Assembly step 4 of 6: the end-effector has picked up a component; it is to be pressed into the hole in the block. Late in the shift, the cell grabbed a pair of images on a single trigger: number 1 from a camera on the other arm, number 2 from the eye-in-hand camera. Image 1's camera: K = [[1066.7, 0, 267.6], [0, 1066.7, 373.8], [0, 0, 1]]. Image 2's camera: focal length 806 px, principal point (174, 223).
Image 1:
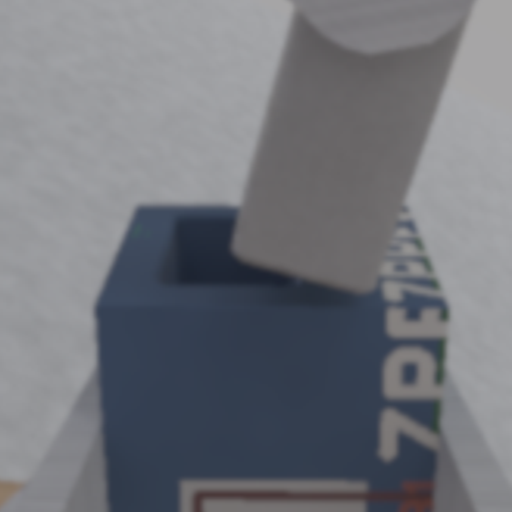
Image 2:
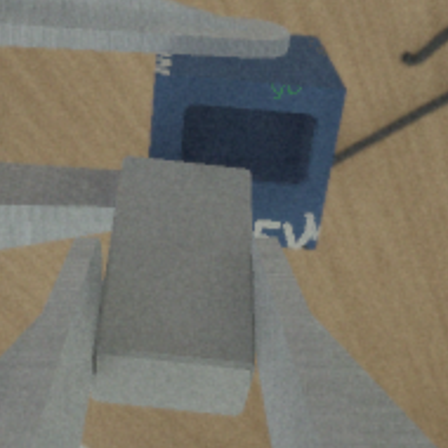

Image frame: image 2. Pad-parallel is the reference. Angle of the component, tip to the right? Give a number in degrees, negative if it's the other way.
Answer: 3
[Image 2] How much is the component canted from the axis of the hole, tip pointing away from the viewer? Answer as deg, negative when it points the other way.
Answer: -15
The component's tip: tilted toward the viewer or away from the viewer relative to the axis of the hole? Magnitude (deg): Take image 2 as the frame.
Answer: toward, 15°
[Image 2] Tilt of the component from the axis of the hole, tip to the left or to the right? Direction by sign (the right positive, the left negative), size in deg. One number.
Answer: 4
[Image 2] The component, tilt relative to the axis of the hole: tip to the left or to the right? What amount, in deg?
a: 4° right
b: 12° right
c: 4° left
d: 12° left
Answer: a
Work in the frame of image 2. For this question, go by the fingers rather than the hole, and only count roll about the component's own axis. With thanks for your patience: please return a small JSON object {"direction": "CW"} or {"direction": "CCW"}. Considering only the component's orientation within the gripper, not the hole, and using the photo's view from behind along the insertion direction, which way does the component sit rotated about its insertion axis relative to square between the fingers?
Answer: {"direction": "CW"}
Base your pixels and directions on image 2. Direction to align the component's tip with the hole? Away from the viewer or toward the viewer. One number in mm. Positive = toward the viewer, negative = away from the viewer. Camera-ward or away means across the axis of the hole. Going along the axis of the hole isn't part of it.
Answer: 4.7
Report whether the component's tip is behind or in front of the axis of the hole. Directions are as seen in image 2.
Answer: behind
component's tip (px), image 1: (302, 238)
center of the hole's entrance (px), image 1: (232, 246)
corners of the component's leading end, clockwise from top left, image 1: (249, 190), (355, 220), (365, 295), (237, 259)
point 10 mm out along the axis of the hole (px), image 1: (231, 149)
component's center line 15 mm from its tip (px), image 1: (352, 78)
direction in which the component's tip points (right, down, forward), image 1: [-0.27, 0.86, 0.43]
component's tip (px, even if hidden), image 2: (183, 187)
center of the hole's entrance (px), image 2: (246, 146)
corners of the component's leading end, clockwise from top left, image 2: (127, 156), (247, 169), (237, 217), (123, 204)
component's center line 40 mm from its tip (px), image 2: (170, 380)
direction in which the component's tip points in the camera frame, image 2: [0.05, -0.69, 0.72]
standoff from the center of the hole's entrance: 4.2 mm
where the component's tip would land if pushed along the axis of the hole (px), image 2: (183, 176)
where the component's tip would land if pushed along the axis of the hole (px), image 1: (301, 281)
